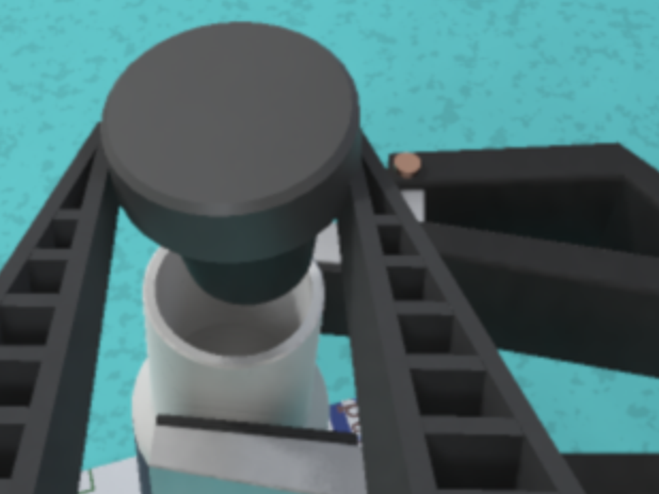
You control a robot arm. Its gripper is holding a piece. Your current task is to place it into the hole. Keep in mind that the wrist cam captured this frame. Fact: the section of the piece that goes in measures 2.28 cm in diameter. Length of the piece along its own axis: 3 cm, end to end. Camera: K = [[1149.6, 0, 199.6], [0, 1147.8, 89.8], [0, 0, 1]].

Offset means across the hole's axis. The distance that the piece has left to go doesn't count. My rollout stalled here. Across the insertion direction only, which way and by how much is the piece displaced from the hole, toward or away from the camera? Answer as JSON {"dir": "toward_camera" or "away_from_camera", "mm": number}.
{"dir": "toward_camera", "mm": 1.4}

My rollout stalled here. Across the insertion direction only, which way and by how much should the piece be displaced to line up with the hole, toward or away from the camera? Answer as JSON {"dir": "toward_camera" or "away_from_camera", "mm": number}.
{"dir": "away_from_camera", "mm": 1.4}

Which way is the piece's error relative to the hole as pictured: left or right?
Right

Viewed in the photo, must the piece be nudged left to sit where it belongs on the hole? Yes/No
Yes

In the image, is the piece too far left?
No

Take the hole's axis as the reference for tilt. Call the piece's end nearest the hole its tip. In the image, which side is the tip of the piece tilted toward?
Right

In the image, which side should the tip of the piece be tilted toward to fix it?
Left
